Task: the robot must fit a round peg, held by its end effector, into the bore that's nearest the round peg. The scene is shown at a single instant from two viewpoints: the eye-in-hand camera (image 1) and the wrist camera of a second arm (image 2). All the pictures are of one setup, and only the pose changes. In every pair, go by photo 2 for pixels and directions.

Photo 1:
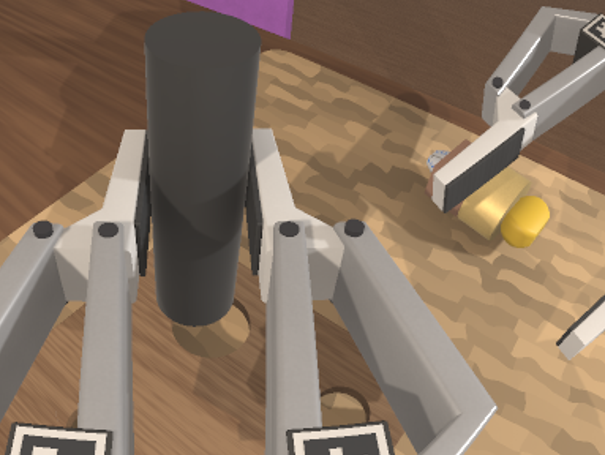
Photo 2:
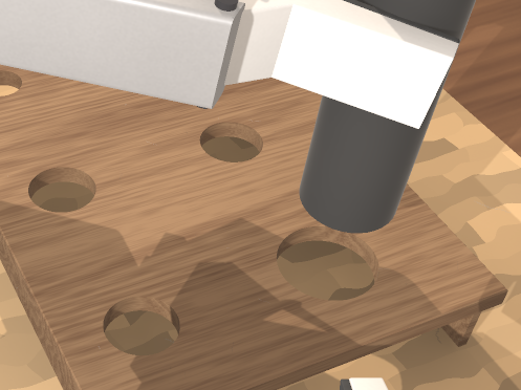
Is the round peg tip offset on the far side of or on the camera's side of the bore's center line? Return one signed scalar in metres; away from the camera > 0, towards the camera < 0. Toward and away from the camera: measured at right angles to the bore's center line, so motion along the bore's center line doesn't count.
0.0057
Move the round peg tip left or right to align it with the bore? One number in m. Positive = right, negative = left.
-0.0010
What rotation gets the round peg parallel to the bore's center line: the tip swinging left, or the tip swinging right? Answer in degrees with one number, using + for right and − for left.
2.0
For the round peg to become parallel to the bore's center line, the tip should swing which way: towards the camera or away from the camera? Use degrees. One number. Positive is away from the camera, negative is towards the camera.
-1.7
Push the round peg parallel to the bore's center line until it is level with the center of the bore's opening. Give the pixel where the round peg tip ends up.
[334, 249]

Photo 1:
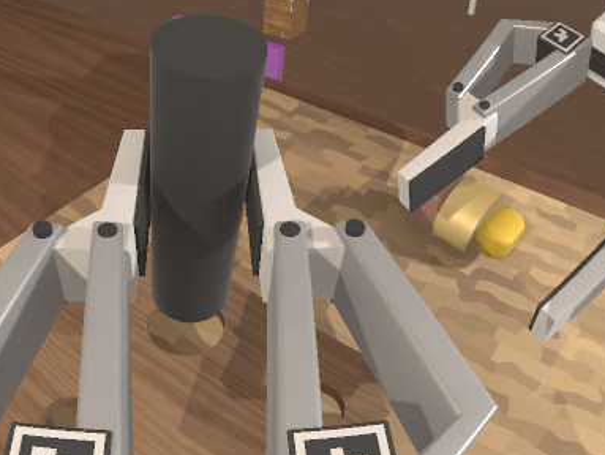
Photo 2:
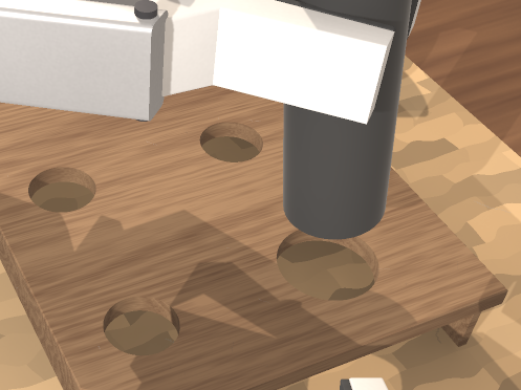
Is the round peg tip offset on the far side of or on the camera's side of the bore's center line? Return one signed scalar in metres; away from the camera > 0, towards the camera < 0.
-0.0016
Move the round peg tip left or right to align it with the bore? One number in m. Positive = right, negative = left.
0.0022
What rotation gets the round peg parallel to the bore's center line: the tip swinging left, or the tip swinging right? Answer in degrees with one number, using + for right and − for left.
-7.3
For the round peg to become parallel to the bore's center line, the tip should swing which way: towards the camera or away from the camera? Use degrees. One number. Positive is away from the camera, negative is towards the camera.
-2.4
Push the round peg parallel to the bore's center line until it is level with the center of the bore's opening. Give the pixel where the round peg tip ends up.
[319, 264]

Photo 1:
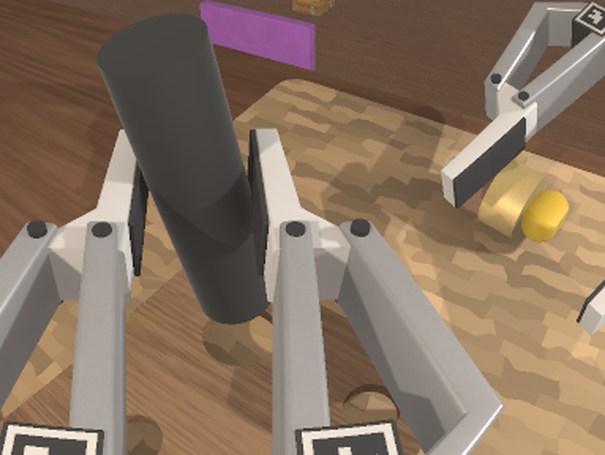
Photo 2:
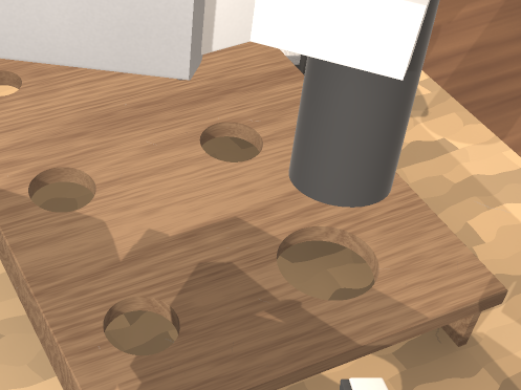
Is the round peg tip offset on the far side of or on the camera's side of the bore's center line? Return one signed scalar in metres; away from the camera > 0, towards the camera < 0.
0.0004
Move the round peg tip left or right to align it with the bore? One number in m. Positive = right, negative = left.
0.0023
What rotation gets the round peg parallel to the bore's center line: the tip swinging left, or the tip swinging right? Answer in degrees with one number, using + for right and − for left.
-1.8
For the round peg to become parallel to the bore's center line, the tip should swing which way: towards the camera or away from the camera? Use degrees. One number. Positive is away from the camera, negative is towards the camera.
8.2
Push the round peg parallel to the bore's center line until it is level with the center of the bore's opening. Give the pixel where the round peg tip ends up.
[320, 259]

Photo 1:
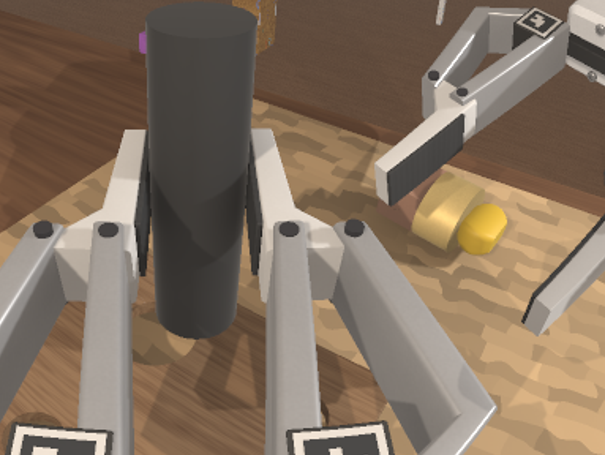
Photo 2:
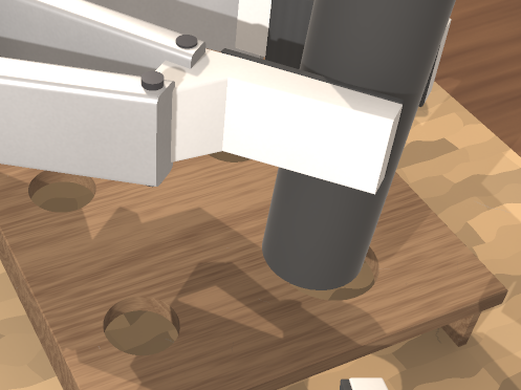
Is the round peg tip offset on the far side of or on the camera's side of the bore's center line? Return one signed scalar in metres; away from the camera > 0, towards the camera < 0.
-0.0138
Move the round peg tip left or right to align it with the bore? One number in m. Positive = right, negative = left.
0.0047
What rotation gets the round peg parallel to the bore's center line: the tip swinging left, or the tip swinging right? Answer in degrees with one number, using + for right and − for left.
1.8
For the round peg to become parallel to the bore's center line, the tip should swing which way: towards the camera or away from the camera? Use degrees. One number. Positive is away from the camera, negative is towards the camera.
-0.9
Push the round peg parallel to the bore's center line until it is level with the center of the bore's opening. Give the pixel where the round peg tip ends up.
[303, 292]

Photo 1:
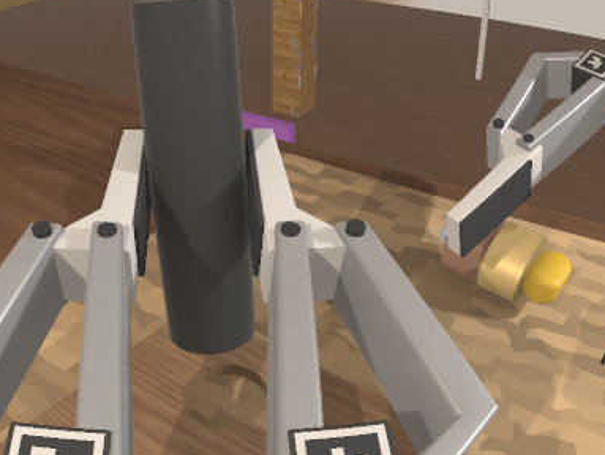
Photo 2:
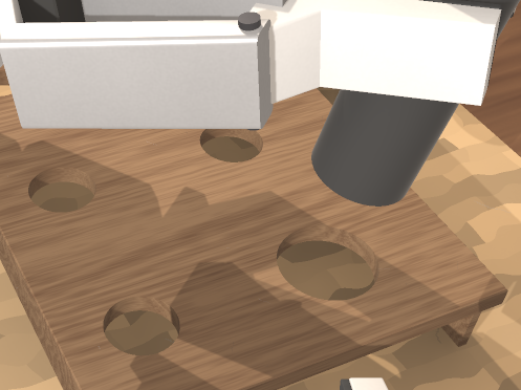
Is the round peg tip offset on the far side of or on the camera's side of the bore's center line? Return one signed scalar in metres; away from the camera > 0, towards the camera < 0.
0.0035
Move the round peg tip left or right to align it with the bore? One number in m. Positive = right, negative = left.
-0.0022
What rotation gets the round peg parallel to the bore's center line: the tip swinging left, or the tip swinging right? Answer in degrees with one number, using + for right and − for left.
10.1
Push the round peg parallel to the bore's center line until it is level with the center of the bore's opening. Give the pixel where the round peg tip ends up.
[337, 255]
